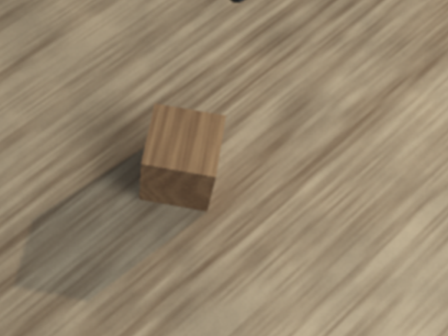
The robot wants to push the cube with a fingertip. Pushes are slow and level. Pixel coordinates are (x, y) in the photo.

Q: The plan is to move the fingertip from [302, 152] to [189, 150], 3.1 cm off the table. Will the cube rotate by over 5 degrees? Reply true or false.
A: false
